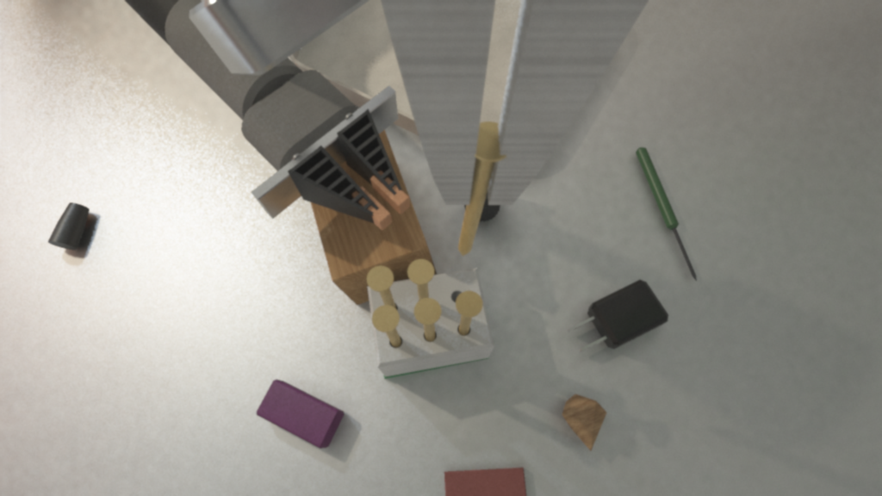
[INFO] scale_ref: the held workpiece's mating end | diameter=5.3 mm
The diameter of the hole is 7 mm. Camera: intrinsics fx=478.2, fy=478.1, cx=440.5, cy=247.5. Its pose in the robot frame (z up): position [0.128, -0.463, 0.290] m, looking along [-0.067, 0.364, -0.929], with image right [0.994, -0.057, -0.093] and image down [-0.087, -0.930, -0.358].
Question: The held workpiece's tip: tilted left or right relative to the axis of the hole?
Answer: Left
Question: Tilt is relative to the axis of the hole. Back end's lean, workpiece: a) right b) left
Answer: a
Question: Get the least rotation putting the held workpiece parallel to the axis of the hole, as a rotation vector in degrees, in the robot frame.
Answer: [1, -3, 0]
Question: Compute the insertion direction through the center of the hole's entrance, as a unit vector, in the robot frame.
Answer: [-0.09, -0.01, -1.00]
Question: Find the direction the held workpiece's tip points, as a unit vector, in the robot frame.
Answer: [-0.14, -0.03, -0.99]
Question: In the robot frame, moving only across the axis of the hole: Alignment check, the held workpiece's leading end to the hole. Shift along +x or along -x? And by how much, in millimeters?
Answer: 0.3 mm +x
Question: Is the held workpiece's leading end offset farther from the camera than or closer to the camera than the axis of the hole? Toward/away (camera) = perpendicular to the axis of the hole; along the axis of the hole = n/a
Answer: Closer
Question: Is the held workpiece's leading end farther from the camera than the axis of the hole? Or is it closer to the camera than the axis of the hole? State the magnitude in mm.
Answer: 3.2 mm closer
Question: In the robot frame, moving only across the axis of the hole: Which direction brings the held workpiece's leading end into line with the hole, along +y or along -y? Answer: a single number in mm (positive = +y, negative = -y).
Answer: +3.2
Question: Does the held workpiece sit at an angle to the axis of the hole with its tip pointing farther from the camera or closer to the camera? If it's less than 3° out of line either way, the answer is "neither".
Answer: neither
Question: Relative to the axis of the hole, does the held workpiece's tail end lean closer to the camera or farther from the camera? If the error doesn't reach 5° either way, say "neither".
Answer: neither
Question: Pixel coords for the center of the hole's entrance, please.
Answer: (457, 296)
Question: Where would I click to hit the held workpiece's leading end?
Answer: (462, 255)
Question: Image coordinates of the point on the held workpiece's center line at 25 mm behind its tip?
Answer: (469, 228)
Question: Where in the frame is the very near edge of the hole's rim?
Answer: (456, 303)
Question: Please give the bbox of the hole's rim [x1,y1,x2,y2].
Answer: [451, 290, 464, 303]
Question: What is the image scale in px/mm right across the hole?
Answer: 1.9
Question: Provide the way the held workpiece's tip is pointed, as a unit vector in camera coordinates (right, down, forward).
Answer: [-0.05, 0.39, 0.92]
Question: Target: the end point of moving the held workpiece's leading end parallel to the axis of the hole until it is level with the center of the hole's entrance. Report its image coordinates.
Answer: (457, 302)
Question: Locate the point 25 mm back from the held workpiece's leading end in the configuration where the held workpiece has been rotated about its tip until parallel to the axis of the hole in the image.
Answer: (466, 229)
